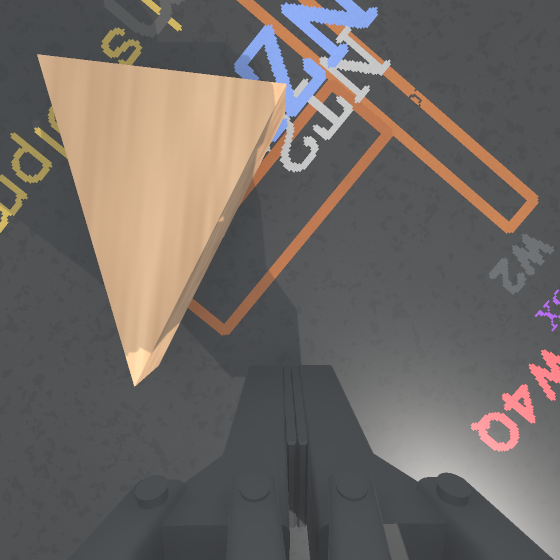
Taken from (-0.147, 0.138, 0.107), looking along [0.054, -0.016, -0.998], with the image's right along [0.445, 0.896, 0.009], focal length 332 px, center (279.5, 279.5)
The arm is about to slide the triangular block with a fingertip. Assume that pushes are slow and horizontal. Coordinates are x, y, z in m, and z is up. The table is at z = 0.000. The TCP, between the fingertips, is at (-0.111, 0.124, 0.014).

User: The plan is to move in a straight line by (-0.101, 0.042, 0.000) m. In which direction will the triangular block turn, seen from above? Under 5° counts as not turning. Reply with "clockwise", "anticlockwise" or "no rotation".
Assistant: anticlockwise

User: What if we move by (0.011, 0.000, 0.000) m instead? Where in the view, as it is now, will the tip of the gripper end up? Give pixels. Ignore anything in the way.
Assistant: (306, 429)
